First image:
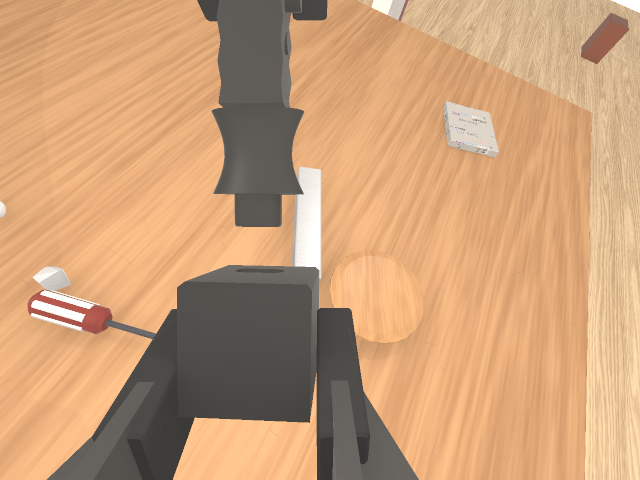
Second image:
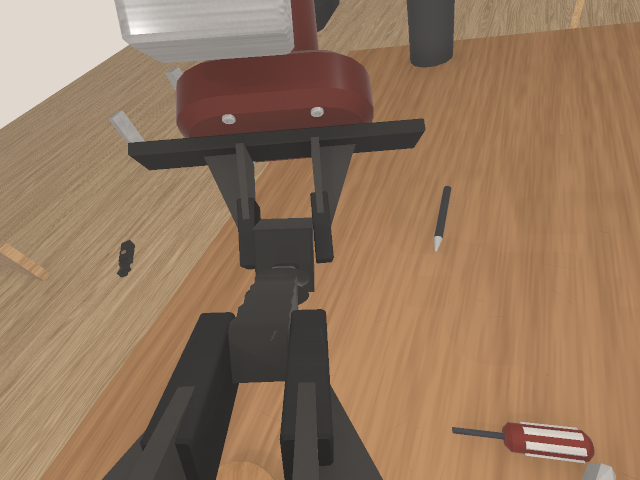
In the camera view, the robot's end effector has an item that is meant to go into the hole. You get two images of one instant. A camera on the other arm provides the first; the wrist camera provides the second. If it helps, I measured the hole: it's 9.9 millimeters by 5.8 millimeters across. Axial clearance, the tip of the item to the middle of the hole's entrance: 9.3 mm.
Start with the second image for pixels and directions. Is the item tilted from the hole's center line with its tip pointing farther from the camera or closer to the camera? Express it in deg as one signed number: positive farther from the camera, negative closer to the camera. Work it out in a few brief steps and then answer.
If it were straight, the item would be seen about 20° from end-on
It's seen about 17° from end-on
Its tail end leans 20 - 17 = 3° closer to the camera, so its tip points farther from the camera
=> 3

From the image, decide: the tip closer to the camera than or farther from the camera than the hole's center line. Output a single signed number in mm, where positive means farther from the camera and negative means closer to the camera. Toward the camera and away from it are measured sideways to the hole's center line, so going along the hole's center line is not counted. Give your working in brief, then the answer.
The second image: tip at [283, 273], hole at [286, 270]
The first image: tip at [258, 226], hole at [260, 270]
Let g be the gap along the axis, d the offset away from the second image's camera, and s the offset to the right in the second image
s ≈ -0.8 mm
In the second image it looks 1.1 mm out along the axis: 0.34 g + 0.94 d + 0.01 s = 1.1
In the first image it looks 8.9 mm out along the axis: 0.99 g + 0.12 d + 0.07 s = 8.9
Solving: g = 9.3 mm, d = -2.2 mm
=> -2.2

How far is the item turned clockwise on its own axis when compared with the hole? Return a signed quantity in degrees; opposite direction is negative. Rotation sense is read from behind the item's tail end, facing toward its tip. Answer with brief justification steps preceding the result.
Across its tip, its midline runs from [271, 273] to [296, 272]
Matched to the hole, that would run from [271, 273] to [296, 272]
So it's rolled about 0°
=> 0

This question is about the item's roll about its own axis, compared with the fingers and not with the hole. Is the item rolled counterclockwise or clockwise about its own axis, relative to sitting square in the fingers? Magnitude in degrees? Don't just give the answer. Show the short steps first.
Across its tip, its midline runs from [271, 273] to [296, 272]
Square in the fingers, that would run from [271, 273] to [296, 272]
So it's rolled about 0°
=> 0°

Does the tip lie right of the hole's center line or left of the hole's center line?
left

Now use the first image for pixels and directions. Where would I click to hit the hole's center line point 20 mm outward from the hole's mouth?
[261, 174]

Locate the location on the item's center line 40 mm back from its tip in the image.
[257, 15]

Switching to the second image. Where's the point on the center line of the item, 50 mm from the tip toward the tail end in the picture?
[262, 344]

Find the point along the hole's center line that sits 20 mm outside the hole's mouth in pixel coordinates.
[281, 291]

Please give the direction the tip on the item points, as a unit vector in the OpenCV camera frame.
[-0.02, -0.19, 0.98]

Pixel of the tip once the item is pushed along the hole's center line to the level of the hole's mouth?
[285, 264]

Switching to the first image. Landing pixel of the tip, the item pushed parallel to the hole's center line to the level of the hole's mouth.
[258, 272]

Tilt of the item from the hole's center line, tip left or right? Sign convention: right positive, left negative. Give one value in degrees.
1
